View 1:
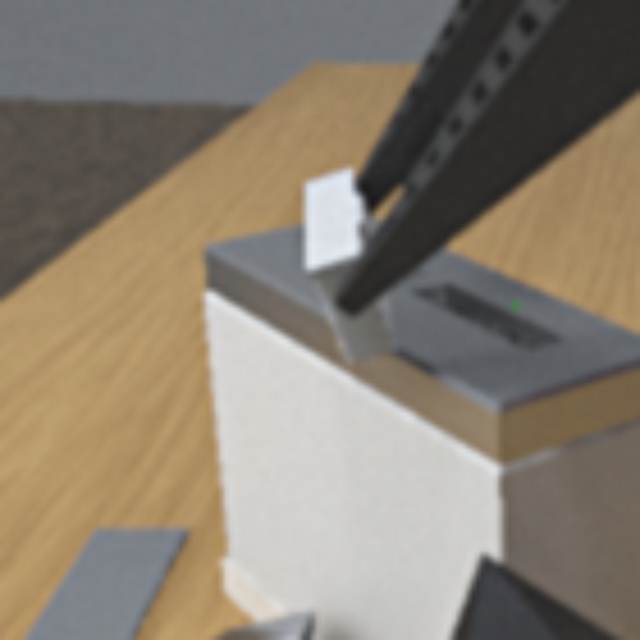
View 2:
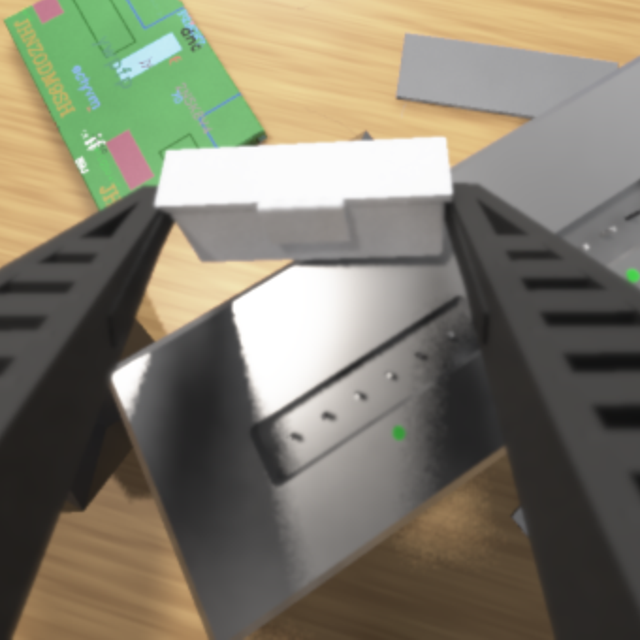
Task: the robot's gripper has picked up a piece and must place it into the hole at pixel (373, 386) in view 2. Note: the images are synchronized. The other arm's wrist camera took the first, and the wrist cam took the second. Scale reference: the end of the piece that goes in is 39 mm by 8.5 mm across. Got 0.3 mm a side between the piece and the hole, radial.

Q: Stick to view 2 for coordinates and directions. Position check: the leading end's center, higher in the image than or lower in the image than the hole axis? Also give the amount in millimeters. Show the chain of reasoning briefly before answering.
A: Leading end at [319, 235], hole at [373, 386]
Gap along the axis ≈ 5.2 mm
Pushed straight in, it lands at [321, 240]
Its miss has a component of 145.7 px toward the top of the picture
Scale that way ≈ 6.5 px/mm
Offset = 145.7 / 6.5 = 22.4 mm
Final answer: Higher, 22.4 mm
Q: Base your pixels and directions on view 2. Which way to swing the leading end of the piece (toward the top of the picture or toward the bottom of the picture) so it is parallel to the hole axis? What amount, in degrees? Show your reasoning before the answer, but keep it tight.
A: Leading end at [319, 235]
10 mm back along its center line: [311, 205]
If it were straight, that would be at [316, 223]
The difference has a component of 18.9 px toward the top of the picture
At about 6.69 px/mm, that's 18.9 / 6.69 = 2.8 mm
Its tail end leans asin(2.8 / 10) = 16° that way, so its leading end points toward the bottom of the picture
Final answer: Up, 16°
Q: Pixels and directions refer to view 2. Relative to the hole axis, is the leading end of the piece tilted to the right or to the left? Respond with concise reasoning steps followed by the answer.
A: Leading end at [319, 235]
10 mm back along its center line: [311, 205]
If it were straight, that would be at [316, 223]
The difference has a component of 5.7 px to the left
At about 6.66 px/mm, that's 5.7 / 6.66 = 0.9 mm
Its tail end leans asin(0.9 / 10) = 5° that way, so its leading end points to the right
Final answer: Right
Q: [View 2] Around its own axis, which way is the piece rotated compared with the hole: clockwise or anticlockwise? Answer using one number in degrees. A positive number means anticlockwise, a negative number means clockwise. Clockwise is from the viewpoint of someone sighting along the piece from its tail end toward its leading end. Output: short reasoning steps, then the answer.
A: Across its leading end, its midline runs from [203, 239] to [440, 230]
Matched to the hole, that would run from [210, 296] to [420, 178]
So it's rolled about 30° clockwise
Final answer: -30
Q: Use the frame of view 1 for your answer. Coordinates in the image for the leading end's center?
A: [367, 310]
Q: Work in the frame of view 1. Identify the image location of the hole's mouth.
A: [485, 314]
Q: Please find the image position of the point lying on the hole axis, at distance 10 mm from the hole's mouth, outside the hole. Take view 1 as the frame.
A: [484, 265]
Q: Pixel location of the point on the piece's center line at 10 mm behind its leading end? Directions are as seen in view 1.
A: [349, 263]
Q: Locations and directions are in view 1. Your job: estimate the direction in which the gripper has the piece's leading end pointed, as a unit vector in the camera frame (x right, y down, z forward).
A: [0.26, 0.84, 0.47]
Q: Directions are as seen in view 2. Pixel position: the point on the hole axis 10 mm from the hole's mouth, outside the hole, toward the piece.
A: [375, 389]
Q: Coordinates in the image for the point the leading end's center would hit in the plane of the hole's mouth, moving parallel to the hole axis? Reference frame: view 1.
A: [369, 337]
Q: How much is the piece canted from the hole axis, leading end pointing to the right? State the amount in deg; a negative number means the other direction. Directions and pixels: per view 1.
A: 16
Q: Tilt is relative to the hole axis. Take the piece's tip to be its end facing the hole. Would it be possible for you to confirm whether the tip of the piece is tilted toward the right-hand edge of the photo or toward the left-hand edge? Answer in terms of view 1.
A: It is tilted toward the right-hand edge.
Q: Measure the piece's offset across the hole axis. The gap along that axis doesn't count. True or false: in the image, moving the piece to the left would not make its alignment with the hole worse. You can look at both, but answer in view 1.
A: False
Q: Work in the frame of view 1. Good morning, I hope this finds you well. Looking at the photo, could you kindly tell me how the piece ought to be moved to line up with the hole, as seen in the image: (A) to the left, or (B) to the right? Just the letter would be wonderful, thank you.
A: B
